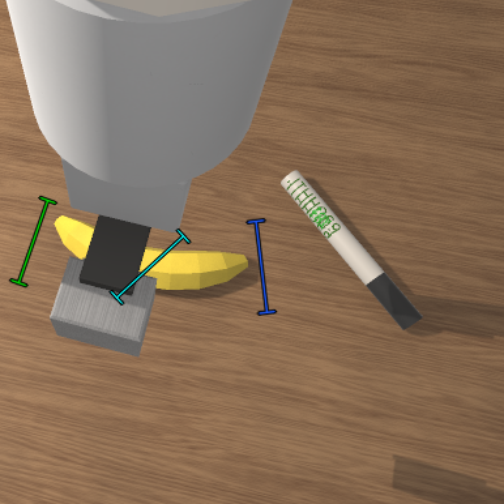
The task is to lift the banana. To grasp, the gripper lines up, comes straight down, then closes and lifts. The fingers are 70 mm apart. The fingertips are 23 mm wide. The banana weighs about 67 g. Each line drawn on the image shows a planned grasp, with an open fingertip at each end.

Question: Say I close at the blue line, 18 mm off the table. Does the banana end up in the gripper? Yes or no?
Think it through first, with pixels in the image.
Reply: Open fingertips: (255, 221) and (267, 312)
Way in: clear.
Between the pads: nothing. They close 7 mm short of it.
Answer: No
